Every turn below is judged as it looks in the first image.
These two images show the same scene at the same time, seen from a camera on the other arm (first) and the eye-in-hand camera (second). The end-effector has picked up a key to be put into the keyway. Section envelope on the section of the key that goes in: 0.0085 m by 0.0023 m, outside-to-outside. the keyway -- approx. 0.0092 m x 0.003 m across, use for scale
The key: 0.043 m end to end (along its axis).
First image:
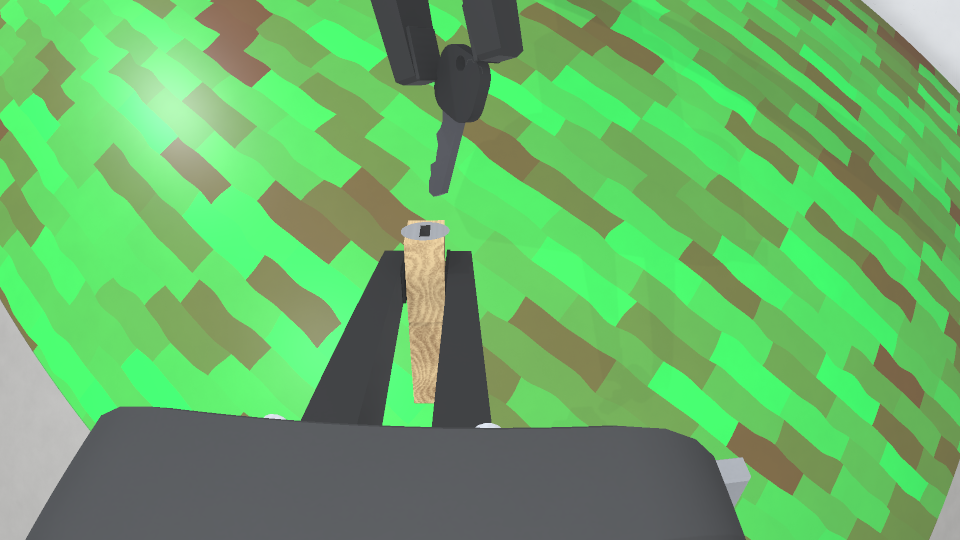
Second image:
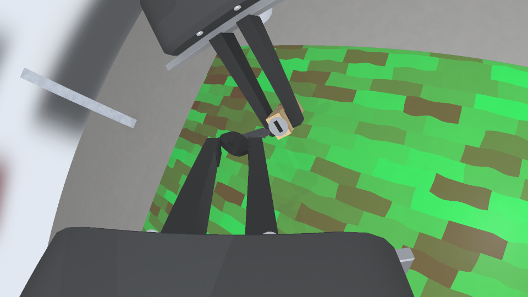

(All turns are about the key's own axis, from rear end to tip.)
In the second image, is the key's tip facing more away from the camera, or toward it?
away

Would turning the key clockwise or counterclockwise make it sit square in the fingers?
counterclockwise

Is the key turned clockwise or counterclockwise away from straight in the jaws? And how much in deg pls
clockwise, 27°
